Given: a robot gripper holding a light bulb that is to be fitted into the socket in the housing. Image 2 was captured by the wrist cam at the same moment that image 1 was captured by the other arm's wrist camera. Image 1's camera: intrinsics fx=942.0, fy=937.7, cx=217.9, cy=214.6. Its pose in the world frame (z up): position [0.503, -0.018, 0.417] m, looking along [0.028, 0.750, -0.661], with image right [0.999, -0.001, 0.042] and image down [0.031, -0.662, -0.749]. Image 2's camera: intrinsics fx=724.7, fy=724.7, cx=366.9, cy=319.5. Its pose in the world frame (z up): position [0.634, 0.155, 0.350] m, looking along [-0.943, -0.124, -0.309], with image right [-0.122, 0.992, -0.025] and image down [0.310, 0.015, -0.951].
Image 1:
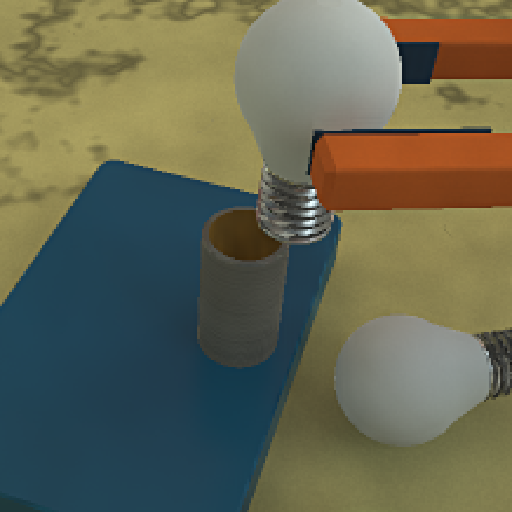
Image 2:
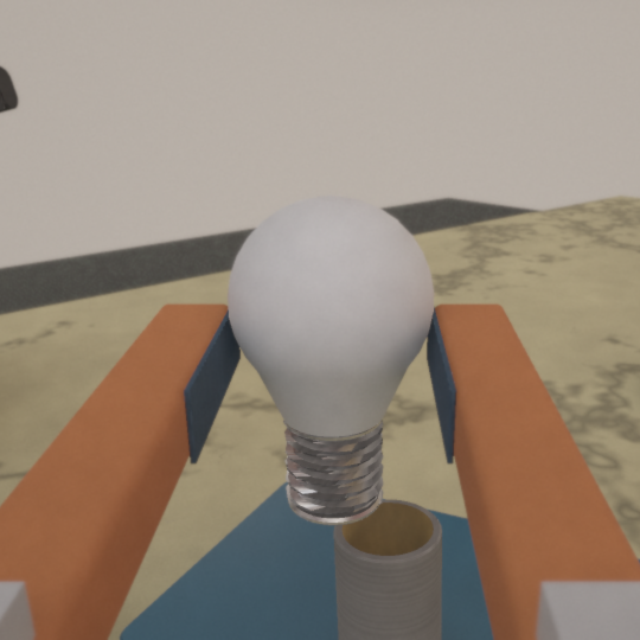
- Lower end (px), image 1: [293, 221]
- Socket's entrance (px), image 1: [246, 234]
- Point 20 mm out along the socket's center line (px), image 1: [251, 167]
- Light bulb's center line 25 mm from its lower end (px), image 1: [309, 126]
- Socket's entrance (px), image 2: [387, 527]
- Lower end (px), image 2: [335, 498]
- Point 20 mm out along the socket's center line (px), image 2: [385, 433]
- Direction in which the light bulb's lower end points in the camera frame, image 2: [0.00, 0.94, 0.34]
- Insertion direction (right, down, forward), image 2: [0.02, 0.95, 0.31]
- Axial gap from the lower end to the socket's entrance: 11.8 mm
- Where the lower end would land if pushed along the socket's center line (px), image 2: [337, 555]
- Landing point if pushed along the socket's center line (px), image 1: [288, 260]
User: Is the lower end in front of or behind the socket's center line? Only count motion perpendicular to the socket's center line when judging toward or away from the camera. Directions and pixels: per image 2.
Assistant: In front
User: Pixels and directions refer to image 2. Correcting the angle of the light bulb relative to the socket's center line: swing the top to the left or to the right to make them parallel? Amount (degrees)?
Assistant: 1° left
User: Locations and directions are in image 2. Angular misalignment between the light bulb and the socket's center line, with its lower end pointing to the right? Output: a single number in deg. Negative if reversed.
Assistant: -1
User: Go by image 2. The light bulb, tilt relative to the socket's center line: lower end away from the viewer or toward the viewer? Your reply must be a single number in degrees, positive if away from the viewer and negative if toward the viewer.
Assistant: 2
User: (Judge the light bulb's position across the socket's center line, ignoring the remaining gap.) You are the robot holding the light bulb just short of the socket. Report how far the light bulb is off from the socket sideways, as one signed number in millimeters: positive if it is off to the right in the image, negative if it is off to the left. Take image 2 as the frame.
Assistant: -9.4 mm
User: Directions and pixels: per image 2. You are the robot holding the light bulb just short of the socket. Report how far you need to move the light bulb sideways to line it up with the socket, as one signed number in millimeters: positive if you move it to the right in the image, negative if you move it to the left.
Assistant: +9.4 mm
